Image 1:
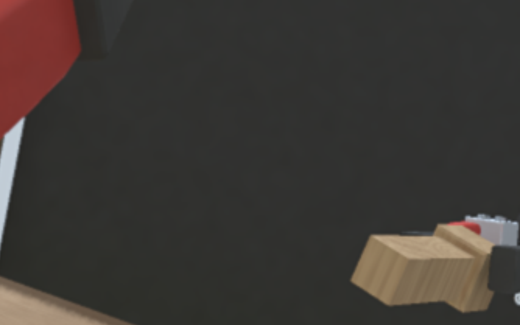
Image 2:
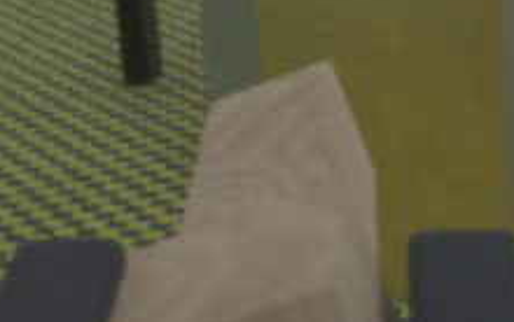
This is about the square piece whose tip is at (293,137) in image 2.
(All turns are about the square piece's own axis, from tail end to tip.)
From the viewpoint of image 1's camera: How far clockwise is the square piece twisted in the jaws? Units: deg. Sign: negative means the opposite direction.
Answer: 20
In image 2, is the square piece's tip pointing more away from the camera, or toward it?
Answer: Away
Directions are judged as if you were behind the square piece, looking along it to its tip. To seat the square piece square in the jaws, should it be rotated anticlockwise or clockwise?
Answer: Clockwise
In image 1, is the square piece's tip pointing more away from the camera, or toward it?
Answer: Toward
